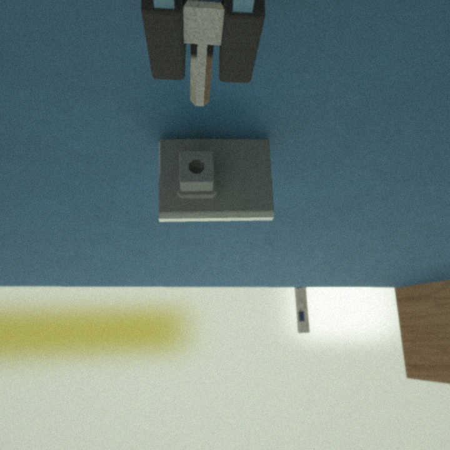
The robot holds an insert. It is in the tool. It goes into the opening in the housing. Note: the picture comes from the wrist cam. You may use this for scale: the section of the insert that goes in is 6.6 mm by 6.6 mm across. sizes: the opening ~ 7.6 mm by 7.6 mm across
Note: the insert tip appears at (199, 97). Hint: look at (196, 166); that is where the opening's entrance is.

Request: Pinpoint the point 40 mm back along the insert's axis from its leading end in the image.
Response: (203, 6)

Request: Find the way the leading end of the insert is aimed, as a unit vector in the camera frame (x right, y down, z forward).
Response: [-0.07, 0.29, 0.95]

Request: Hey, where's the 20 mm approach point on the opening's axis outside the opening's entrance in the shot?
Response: (196, 148)

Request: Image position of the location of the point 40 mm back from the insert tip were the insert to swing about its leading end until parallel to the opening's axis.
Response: (201, 11)

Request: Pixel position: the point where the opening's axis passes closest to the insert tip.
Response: (196, 98)

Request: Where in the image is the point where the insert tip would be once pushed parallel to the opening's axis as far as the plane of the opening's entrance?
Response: (198, 166)

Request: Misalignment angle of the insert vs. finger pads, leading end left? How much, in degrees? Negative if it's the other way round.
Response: 1

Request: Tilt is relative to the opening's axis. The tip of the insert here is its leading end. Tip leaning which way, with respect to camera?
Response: Toward the camera.
